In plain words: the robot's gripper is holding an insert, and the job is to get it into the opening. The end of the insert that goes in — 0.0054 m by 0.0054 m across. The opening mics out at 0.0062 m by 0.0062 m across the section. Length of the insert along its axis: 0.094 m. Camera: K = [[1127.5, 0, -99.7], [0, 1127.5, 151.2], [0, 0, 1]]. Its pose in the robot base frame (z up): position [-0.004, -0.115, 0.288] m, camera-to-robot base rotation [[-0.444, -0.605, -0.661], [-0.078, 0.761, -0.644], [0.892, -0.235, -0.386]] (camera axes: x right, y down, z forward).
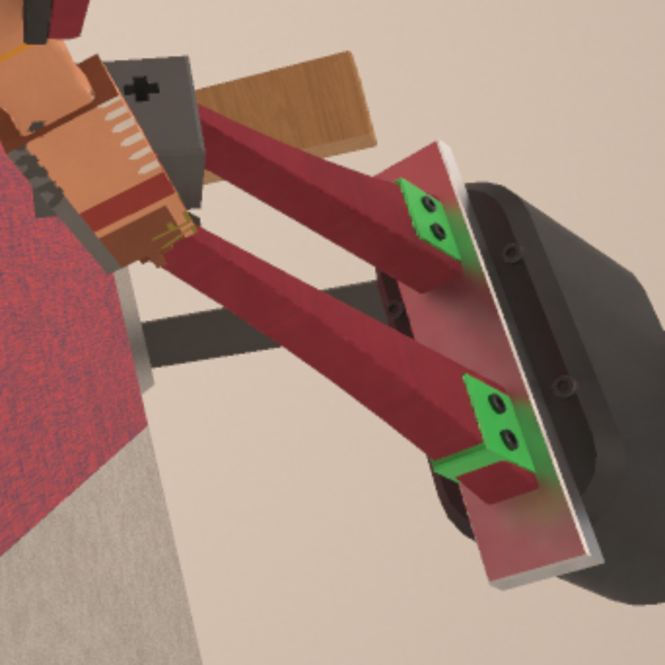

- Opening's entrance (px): (141, 88)
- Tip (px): (155, 252)
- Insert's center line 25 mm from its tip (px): (113, 192)
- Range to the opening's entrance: 20.6 cm
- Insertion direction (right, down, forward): [0.15, 0.65, 0.75]
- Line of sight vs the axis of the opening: 43 degrees
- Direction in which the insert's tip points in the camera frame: [0.42, 0.41, 0.81]
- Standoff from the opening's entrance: 1.1 mm
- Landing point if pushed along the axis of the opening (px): (155, 256)
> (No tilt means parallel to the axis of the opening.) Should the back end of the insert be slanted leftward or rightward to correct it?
It should be slanted rightward.
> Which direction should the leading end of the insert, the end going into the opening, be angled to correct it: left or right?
left
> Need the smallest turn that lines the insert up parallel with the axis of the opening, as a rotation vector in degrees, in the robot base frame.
[4, -15, -14]
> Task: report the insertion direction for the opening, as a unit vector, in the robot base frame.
[-0.95, 0.00, -0.31]
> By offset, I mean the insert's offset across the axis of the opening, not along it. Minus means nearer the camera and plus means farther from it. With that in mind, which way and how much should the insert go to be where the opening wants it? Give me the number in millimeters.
+36.3 mm
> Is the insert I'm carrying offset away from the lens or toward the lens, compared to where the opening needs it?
It's offset toward the lens.
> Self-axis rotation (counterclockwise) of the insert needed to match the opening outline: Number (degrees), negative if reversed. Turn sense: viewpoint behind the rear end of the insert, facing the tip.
-17
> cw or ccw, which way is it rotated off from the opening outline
ccw
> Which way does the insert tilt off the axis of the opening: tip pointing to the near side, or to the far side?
Far side
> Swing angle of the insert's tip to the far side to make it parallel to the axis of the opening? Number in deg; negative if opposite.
-16
